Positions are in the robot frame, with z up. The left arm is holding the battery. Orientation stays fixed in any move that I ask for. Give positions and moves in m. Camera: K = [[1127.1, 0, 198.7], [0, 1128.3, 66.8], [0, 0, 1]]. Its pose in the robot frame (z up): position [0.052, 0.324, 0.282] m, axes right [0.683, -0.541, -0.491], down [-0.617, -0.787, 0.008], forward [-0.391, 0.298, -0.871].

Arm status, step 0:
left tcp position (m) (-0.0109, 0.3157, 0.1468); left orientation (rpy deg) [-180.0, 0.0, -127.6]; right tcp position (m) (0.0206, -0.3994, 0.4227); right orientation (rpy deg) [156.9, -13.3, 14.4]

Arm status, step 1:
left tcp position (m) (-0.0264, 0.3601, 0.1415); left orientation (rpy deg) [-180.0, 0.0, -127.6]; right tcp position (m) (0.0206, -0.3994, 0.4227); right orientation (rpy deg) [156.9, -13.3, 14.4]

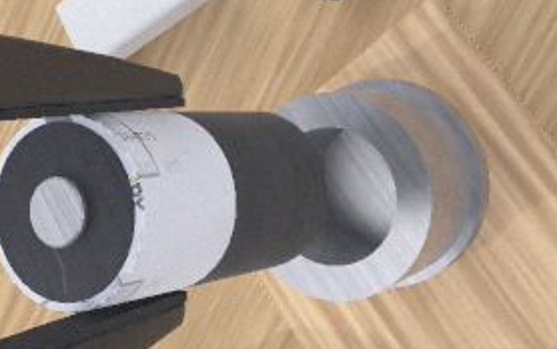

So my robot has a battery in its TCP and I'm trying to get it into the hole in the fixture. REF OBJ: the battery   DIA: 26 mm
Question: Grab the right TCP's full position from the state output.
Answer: (0.0206, -0.3994, 0.4227)
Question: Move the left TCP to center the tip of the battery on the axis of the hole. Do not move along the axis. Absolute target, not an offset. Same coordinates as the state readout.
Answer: (-0.0303, 0.3569, 0.1415)
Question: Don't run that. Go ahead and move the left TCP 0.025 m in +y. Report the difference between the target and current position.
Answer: (0.0000, 0.0250, 0.0000)
